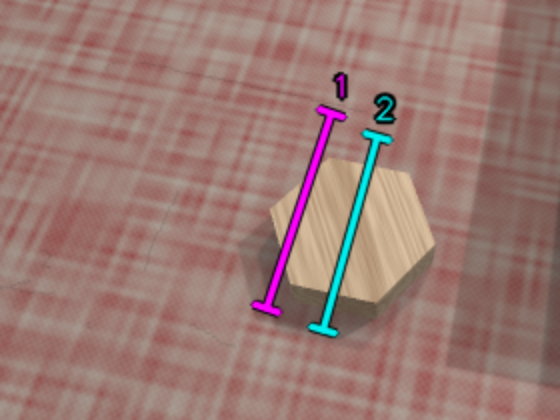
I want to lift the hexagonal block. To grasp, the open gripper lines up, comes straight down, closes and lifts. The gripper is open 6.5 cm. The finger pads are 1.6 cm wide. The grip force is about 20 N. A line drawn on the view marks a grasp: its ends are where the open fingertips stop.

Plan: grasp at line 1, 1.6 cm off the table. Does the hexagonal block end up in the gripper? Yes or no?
No
